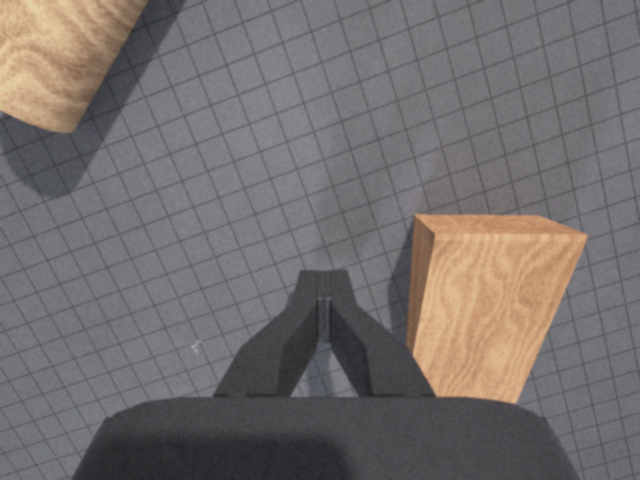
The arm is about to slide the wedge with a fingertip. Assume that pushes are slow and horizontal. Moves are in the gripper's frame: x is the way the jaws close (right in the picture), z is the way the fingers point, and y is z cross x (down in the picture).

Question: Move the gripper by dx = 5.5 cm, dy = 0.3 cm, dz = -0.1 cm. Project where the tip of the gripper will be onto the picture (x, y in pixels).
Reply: (488, 299)

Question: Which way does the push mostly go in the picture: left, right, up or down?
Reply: right

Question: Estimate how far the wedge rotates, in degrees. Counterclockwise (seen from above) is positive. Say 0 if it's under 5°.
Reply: 0
